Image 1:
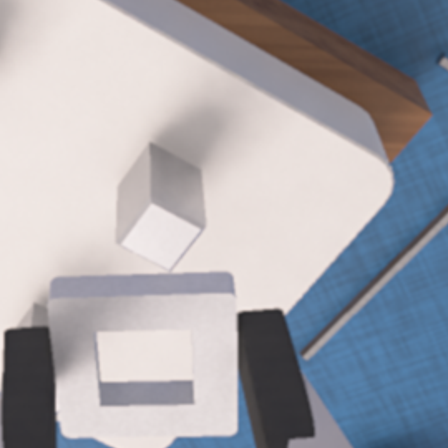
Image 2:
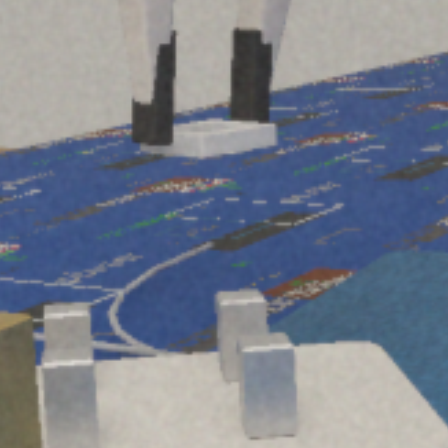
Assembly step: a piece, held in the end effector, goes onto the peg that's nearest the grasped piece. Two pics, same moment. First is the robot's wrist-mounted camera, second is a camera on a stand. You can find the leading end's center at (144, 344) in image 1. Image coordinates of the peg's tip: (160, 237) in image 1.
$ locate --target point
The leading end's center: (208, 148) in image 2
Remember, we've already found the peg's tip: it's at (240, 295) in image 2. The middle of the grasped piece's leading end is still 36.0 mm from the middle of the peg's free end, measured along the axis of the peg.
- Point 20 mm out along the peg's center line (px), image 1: (163, 309)
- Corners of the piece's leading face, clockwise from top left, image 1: (49, 275), (233, 269), (234, 409), (64, 412)
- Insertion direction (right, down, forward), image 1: [0.09, -0.52, 0.85]
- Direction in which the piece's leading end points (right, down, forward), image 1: [0.09, -0.52, 0.85]
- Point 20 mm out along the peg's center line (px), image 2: (236, 214)
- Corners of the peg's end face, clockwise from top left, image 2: (218, 292), (257, 289), (262, 298), (222, 301)
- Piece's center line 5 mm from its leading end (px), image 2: (206, 128)
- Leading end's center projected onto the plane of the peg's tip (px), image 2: (215, 293)
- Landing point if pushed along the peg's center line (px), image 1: (143, 207)
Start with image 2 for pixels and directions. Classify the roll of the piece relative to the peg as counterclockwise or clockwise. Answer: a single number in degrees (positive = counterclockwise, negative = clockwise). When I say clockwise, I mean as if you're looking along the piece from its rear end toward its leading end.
+35
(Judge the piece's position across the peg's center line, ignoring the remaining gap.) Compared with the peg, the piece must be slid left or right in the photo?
Right
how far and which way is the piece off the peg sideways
5.9 mm left
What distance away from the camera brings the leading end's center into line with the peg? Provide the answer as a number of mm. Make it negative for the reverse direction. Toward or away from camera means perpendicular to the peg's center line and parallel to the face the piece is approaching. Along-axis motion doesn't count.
-2.9
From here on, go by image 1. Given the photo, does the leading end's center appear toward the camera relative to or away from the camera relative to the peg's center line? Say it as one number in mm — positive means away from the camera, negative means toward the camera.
-6.0
